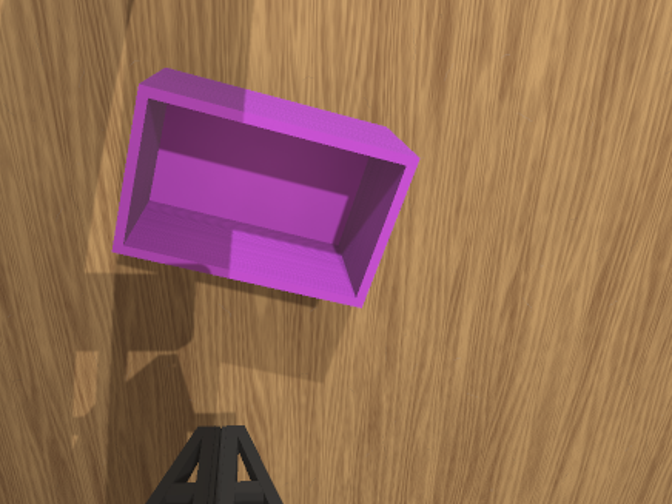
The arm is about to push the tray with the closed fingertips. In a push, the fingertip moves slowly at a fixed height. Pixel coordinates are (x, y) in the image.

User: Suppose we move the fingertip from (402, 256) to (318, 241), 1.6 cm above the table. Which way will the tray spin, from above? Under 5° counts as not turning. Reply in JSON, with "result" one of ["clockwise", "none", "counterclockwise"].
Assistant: {"result": "clockwise"}

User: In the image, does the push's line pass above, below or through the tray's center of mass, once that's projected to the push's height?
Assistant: Below it

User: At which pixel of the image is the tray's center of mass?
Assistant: (260, 180)
